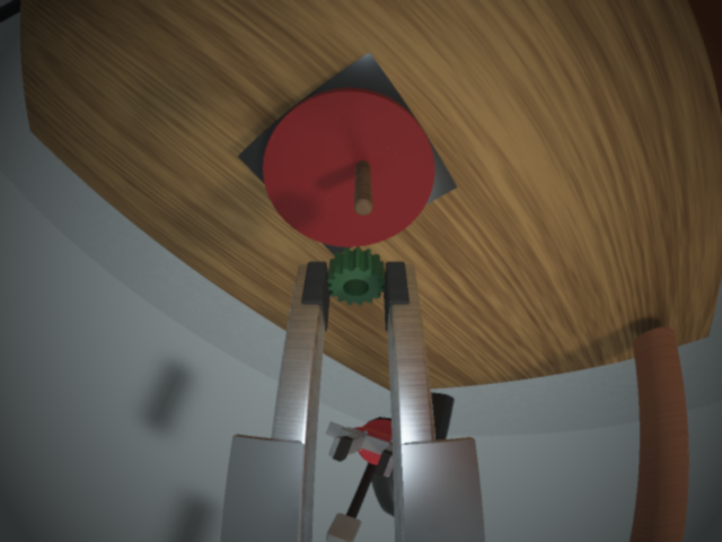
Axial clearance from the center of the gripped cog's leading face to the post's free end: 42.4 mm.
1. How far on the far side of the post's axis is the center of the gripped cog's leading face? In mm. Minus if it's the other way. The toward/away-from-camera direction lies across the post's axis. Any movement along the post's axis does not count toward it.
6.8
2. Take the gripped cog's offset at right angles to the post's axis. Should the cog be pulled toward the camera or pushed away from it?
pulled
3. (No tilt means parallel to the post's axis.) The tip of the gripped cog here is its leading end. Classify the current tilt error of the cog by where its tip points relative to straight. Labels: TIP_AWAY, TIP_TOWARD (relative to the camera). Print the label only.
TIP_TOWARD
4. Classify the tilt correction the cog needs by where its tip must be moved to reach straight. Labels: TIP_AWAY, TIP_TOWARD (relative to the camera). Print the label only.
TIP_AWAY
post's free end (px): x=363, y=208
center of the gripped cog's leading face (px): x=356, y=267
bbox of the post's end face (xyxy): [356, 201, 370, 214]
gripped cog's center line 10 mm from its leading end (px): x=356, y=283
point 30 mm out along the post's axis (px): x=363, y=239
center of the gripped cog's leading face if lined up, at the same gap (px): x=364, y=255
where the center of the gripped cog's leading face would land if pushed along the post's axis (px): x=357, y=218
